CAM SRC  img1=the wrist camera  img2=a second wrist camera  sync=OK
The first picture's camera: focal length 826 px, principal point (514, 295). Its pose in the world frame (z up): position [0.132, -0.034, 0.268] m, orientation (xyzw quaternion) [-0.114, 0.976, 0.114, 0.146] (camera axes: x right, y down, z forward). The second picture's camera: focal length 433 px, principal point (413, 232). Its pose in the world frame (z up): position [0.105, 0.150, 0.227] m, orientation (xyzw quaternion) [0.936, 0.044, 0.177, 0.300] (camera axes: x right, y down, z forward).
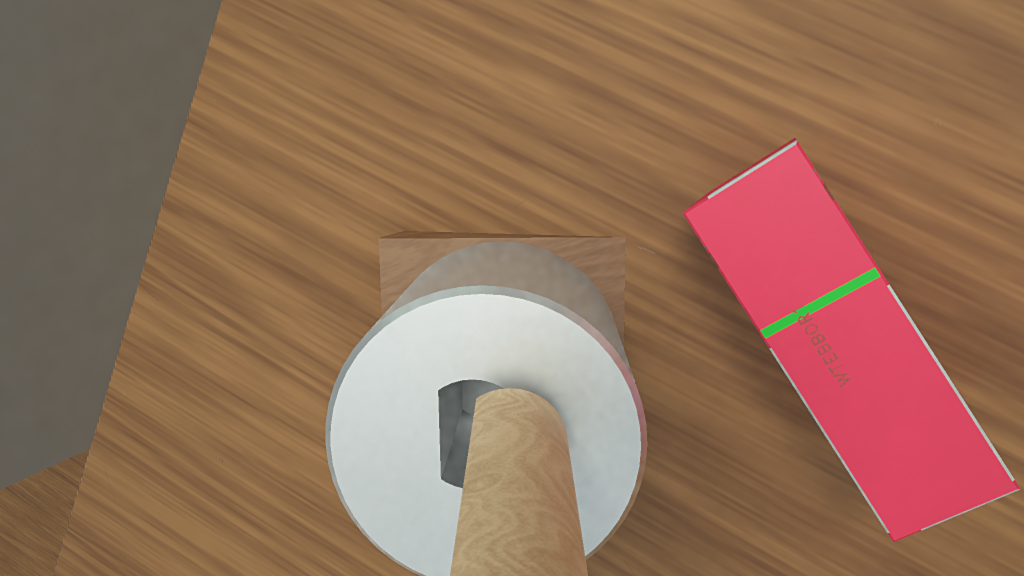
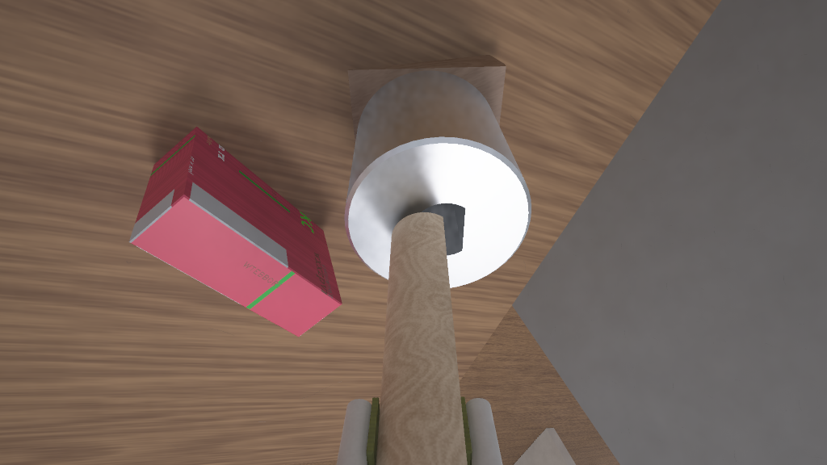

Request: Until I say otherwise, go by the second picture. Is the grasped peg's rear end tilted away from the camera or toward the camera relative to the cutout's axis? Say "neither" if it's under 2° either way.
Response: neither
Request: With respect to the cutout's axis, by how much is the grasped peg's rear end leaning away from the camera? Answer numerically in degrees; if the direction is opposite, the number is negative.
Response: -1
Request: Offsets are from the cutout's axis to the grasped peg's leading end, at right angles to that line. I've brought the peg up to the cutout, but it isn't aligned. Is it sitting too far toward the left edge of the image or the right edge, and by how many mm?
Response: The left edge, 9.1 mm
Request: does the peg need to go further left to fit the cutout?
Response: no
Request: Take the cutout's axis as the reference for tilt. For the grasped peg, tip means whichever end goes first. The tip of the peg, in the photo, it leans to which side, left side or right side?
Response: right
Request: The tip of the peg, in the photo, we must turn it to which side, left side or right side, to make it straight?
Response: left
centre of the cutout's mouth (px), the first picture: (473, 435)
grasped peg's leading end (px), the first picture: (510, 442)
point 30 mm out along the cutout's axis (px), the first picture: (460, 487)
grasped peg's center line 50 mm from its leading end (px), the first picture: (507, 551)
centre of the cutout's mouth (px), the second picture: (444, 230)
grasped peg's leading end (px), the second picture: (423, 239)
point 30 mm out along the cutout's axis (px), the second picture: (452, 279)
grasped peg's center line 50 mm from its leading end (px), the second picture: (426, 332)
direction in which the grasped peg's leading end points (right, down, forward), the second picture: [0.00, -0.59, 0.80]
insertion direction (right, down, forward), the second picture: [-0.04, -0.61, 0.79]
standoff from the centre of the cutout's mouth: 5.2 mm
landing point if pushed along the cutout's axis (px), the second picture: (423, 231)
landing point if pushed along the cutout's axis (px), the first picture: (511, 435)
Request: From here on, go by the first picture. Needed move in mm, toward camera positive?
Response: -1.9 mm
